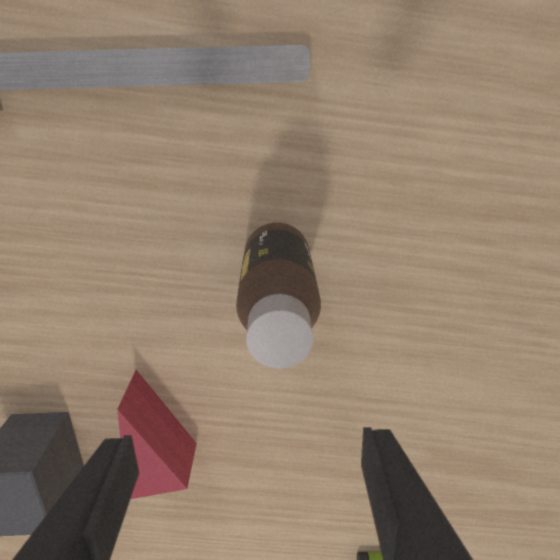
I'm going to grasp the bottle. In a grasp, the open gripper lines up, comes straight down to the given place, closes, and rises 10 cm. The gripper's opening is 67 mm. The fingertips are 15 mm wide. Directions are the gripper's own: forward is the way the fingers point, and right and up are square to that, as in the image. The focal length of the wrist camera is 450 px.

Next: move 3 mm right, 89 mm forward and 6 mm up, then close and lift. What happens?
It's held firmly, and lifts cleanly.
